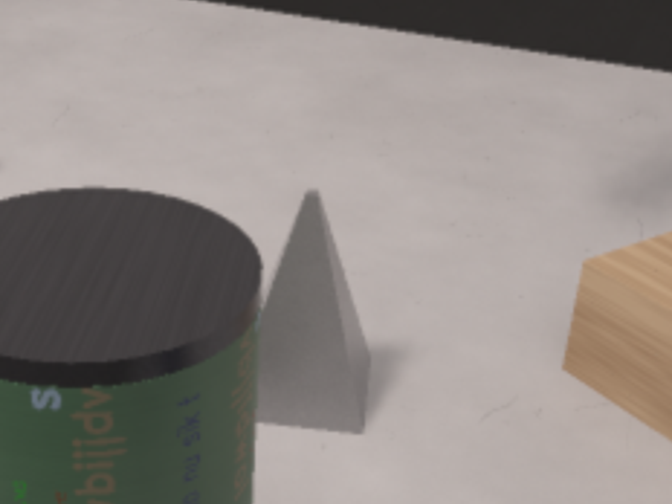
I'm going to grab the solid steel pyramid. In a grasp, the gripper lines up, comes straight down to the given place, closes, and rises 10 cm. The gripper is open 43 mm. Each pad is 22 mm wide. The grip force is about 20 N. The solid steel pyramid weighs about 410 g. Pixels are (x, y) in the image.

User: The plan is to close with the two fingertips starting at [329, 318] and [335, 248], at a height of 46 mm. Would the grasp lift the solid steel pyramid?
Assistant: Yes
